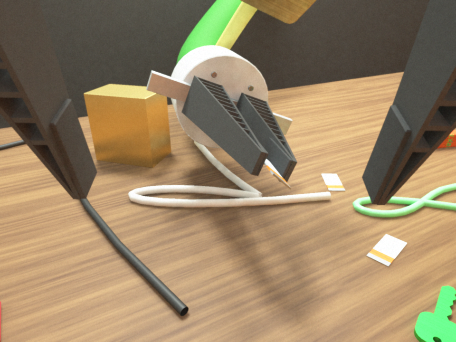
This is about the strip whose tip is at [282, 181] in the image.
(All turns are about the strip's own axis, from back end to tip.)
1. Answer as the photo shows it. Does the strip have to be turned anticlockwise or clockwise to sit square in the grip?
anticlockwise
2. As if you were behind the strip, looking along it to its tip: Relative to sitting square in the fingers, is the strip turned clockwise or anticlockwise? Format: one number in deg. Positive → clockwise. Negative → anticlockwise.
-22
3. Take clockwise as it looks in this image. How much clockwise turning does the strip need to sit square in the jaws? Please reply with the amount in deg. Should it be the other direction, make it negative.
-22
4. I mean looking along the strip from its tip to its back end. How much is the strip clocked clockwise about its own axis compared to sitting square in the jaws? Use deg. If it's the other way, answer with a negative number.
22
